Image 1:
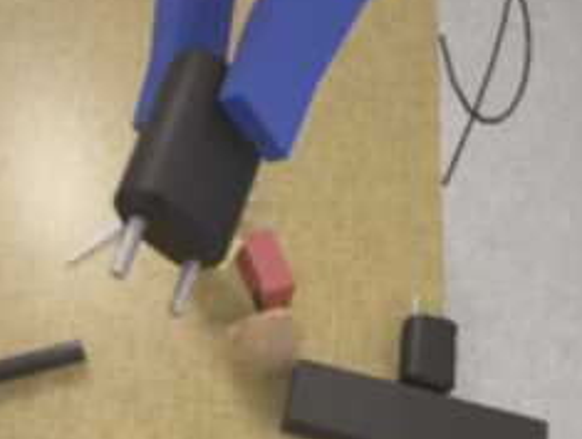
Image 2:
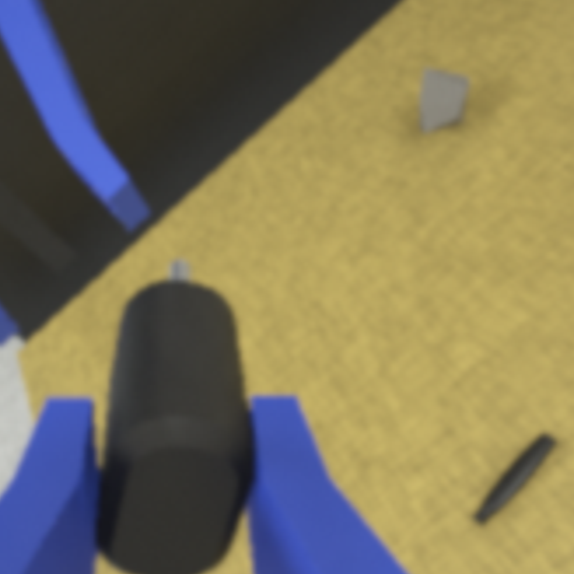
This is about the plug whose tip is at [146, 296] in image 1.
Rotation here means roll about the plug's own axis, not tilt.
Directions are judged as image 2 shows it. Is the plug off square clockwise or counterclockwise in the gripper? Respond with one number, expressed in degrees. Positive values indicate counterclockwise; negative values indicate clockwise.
-13
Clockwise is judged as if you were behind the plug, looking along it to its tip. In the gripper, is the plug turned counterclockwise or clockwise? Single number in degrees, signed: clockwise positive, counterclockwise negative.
13
